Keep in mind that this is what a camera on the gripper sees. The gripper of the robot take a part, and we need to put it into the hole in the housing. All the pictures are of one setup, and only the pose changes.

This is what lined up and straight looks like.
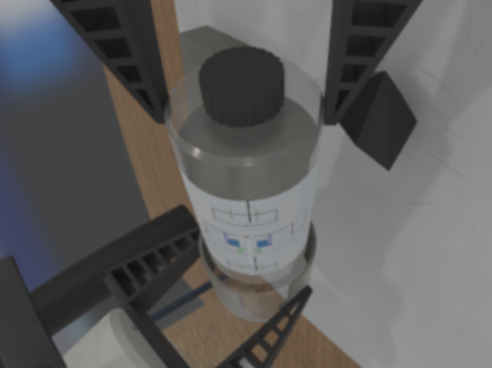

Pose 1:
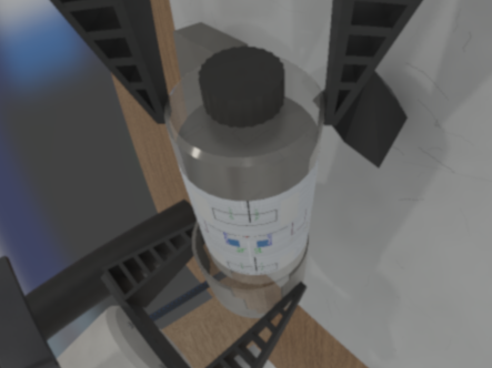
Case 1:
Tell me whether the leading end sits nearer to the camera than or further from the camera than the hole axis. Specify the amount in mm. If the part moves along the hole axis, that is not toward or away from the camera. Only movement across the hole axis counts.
nearer, 2.5 mm
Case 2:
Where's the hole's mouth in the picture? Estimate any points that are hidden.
[249, 236]
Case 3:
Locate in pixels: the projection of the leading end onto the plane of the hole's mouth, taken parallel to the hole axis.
[257, 239]

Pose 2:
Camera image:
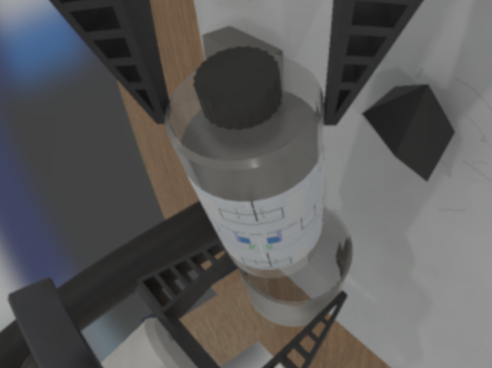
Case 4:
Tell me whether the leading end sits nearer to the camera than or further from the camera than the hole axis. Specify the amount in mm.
further, 8.2 mm
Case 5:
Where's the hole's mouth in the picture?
[294, 248]
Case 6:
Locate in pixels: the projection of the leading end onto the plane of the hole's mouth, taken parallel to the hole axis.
[273, 236]

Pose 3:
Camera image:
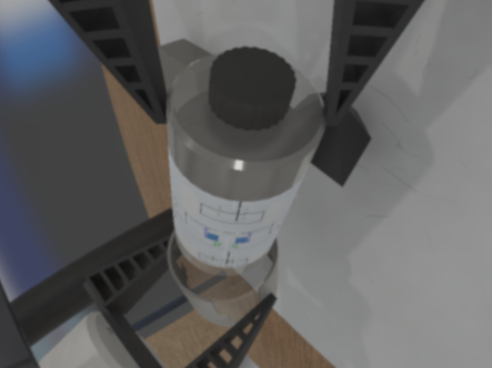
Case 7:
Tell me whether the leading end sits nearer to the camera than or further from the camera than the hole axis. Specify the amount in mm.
further, 3.8 mm
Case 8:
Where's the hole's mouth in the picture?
[221, 249]
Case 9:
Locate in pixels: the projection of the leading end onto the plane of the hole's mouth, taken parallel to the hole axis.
[227, 242]

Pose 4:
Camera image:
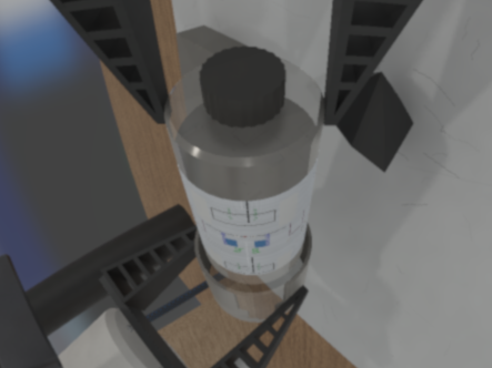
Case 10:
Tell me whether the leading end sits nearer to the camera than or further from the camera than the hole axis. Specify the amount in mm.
nearer, 0.1 mm
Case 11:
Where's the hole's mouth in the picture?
[253, 240]
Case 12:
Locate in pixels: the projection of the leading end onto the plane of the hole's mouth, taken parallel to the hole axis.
[253, 240]

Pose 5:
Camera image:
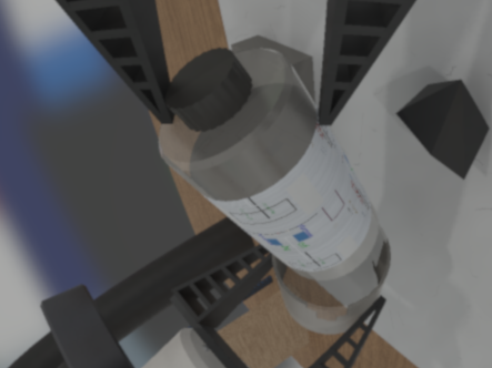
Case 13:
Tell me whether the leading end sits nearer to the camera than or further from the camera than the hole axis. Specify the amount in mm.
further, 6.6 mm
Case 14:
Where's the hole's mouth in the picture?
[331, 253]
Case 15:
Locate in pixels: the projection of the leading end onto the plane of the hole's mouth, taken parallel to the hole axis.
[329, 242]

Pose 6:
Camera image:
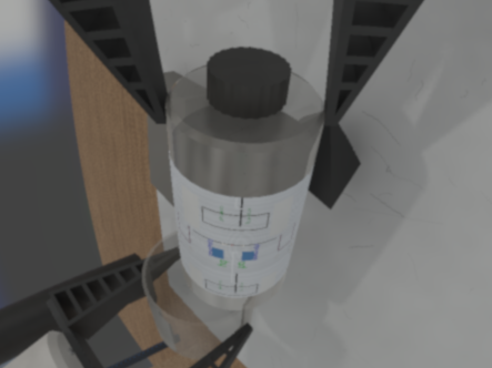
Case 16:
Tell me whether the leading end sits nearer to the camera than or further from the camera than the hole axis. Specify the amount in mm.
nearer, 4.0 mm
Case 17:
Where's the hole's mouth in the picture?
[199, 272]
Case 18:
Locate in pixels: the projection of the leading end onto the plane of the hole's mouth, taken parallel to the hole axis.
[233, 278]

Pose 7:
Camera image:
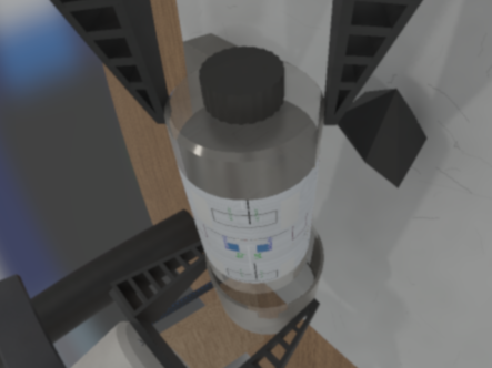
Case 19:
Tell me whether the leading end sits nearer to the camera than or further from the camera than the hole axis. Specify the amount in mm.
further, 2.0 mm
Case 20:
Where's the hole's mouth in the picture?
[264, 254]
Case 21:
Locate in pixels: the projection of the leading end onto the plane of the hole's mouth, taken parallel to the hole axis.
[257, 251]
